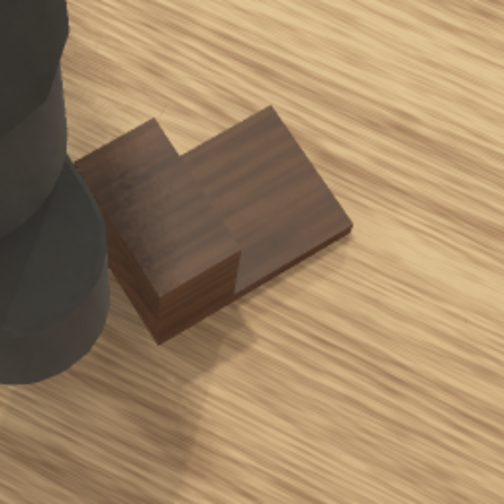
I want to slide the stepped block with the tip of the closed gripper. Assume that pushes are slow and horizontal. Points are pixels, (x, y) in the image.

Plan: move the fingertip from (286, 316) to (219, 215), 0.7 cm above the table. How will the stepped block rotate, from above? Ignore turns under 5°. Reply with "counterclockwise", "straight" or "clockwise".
counterclockwise

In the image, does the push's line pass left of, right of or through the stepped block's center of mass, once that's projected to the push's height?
Right of it

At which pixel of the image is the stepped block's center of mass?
(176, 227)

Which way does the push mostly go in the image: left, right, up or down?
up
